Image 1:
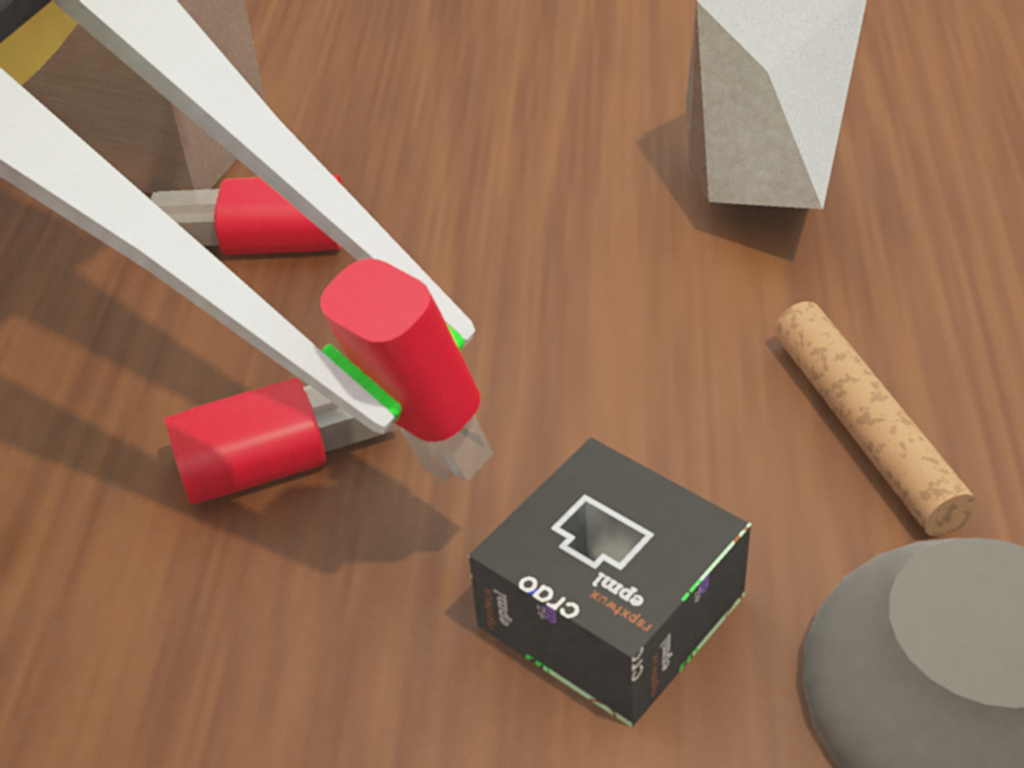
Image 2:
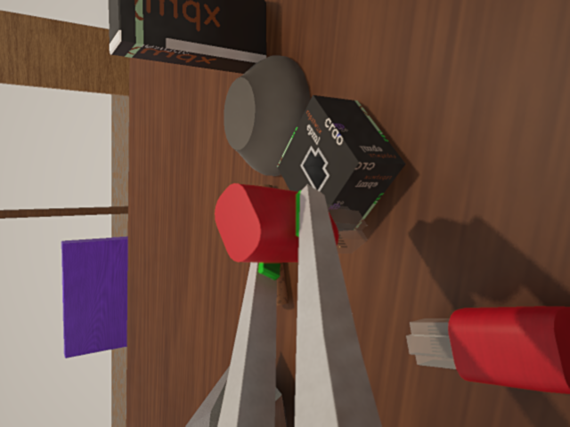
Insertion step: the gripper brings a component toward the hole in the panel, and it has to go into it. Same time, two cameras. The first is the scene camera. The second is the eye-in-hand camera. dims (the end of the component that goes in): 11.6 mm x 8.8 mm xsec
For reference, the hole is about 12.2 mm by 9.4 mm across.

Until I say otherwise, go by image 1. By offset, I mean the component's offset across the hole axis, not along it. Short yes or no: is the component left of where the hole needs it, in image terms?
Yes

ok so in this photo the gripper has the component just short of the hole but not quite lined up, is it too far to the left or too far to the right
too far to the left

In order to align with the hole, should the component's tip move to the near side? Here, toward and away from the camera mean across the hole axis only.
Yes

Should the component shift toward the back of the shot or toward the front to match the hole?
Toward the front

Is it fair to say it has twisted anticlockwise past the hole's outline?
No

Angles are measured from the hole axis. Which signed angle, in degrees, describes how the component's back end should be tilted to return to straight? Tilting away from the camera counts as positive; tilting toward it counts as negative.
+8°

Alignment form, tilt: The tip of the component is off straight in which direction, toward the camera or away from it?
The tip is off straight by 8° away from the camera.

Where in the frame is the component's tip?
[456, 453]

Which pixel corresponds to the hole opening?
[602, 531]

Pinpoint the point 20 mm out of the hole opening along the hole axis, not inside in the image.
[600, 446]

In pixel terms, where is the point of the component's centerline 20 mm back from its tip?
[419, 383]

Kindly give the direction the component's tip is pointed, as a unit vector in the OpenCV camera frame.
[0.26, 0.58, 0.77]

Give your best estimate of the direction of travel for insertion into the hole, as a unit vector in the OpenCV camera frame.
[0.06, 0.71, 0.70]

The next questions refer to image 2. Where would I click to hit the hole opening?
[314, 170]

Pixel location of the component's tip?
[350, 230]

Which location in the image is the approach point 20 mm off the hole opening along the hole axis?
[260, 169]

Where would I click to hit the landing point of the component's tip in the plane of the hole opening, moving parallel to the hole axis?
[359, 229]

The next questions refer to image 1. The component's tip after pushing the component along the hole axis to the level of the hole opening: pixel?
[457, 466]
